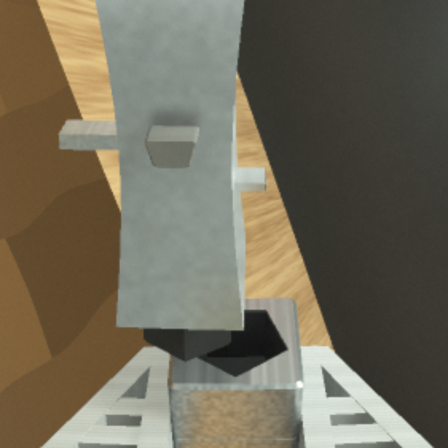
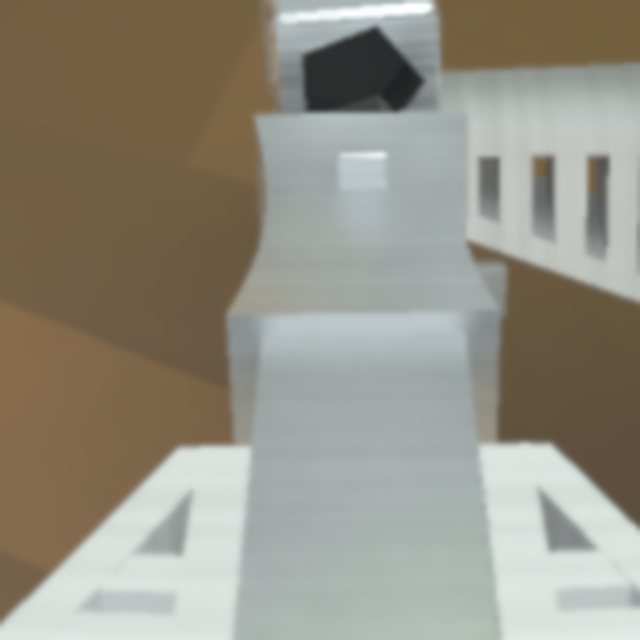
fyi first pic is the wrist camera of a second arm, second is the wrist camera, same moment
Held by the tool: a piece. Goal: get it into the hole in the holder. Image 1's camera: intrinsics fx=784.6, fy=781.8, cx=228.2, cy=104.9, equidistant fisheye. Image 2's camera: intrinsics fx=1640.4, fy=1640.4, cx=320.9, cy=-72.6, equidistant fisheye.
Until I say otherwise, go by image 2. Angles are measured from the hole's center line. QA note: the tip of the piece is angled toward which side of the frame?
Right
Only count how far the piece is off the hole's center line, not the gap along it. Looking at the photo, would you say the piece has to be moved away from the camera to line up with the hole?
No
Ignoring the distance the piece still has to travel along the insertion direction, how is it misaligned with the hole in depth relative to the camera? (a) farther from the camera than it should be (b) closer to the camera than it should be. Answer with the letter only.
a
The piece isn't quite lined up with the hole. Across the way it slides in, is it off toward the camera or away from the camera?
away
